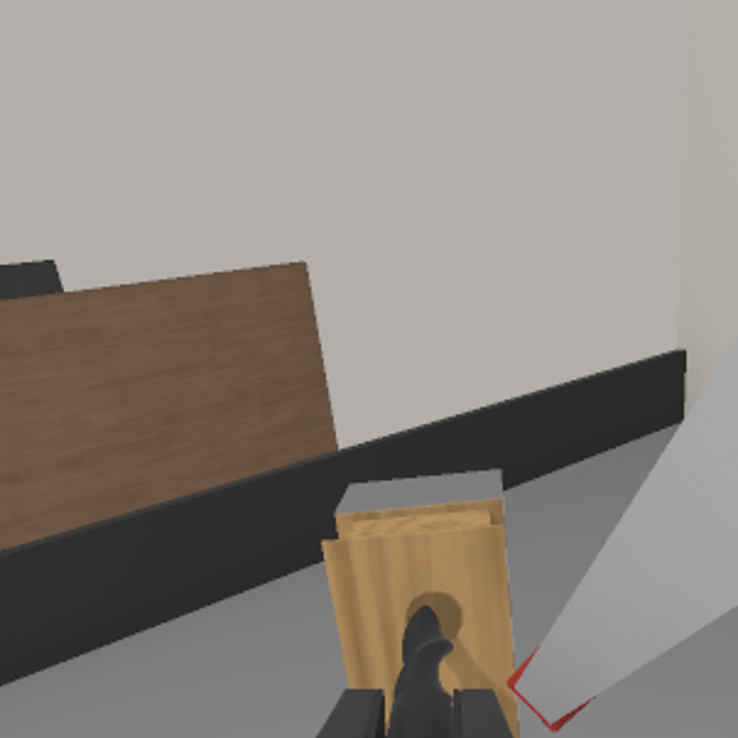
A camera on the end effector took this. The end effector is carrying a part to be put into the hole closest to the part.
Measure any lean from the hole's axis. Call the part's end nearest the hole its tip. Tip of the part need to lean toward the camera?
Yes
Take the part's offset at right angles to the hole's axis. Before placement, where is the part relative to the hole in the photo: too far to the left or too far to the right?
It's too far to the left.
